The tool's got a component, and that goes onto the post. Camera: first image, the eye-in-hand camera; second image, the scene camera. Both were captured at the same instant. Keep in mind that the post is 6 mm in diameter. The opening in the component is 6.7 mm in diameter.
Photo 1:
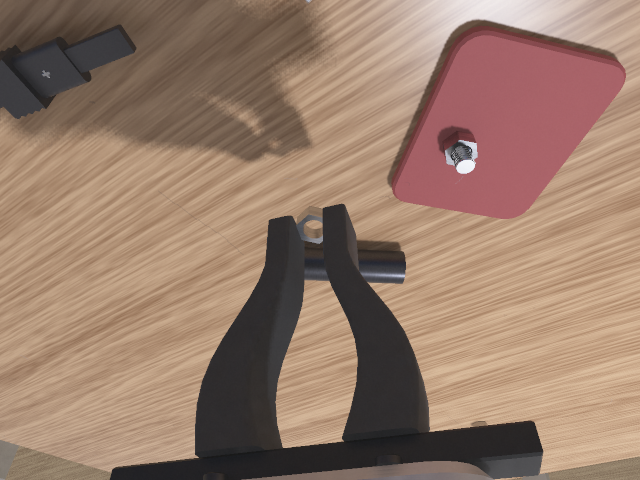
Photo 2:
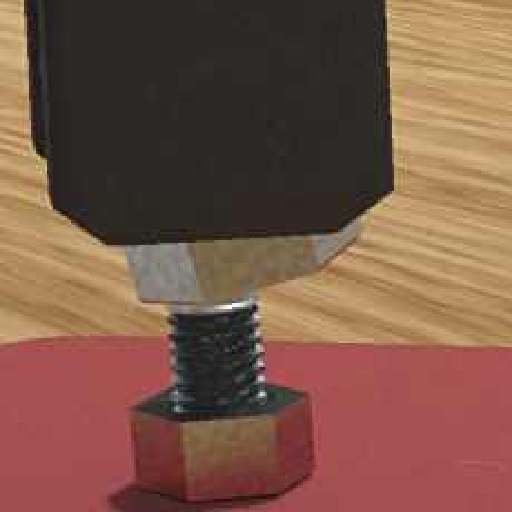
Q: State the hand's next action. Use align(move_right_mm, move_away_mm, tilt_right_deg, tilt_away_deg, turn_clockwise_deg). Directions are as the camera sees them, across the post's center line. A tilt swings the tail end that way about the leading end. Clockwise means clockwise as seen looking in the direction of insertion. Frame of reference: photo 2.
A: align(-2.3, 47.4, 12, 1, 0)
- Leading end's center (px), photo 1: (315, 219)
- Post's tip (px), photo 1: (465, 166)
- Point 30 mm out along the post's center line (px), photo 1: (490, 239)
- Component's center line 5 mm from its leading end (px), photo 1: (314, 229)
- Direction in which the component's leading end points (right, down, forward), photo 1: [0.05, -0.58, 0.81]
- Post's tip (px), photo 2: (211, 297)
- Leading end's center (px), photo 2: (252, 271)
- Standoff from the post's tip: 10.7 mm
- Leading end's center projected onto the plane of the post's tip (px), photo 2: (270, 494)
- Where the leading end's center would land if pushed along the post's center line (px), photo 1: (315, 196)
